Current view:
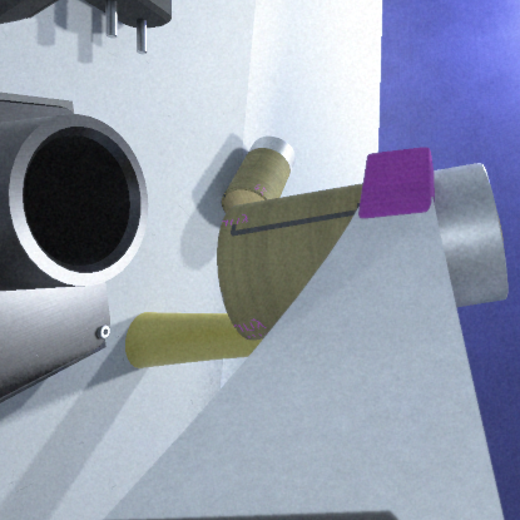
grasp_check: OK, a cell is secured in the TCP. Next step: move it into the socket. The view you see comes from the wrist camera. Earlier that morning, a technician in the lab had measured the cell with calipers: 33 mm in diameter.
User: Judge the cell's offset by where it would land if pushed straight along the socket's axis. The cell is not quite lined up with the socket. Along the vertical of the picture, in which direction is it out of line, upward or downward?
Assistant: Downward
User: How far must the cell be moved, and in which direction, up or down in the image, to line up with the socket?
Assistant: 21.0 mm up
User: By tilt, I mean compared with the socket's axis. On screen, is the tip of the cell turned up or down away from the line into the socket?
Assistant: down
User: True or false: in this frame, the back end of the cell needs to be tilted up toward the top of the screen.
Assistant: False
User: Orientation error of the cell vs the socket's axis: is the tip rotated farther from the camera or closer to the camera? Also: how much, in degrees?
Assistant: closer, 5 degrees
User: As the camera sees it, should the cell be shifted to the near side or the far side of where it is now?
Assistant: the near side
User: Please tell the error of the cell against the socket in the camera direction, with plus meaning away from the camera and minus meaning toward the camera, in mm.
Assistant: +1.3 mm
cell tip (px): [247, 271]
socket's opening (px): [90, 199]
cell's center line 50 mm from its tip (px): [448, 237]
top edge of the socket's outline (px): [87, 135]
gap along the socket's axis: 41.0 mm
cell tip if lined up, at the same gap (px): [239, 185]
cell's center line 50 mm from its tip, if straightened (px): [450, 258]
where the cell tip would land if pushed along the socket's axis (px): [97, 280]
